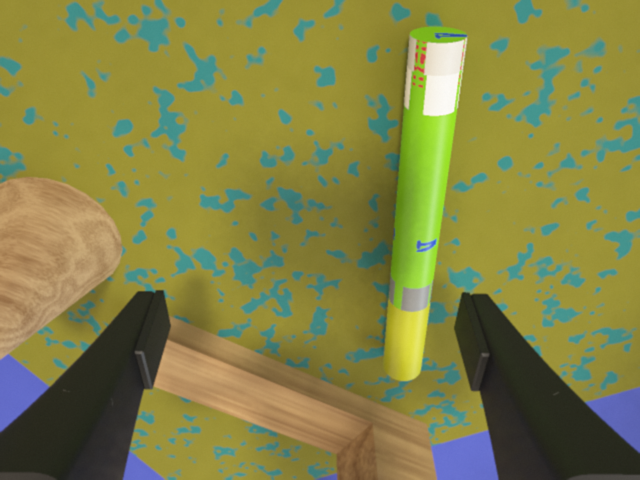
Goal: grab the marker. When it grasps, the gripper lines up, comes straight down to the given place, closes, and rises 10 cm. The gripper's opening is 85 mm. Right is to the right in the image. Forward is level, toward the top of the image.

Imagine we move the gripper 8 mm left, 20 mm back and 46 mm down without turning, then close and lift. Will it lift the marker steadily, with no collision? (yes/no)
no

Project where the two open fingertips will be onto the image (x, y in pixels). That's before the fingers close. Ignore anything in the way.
(180, 261) and (403, 263)

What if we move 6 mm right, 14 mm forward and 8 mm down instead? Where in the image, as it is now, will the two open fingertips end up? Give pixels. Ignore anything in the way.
(187, 252) and (479, 255)

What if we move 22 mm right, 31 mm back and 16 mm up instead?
(246, 419) and (526, 420)

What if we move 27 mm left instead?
(76, 308) and (366, 310)

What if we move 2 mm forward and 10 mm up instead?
(158, 326) and (465, 328)
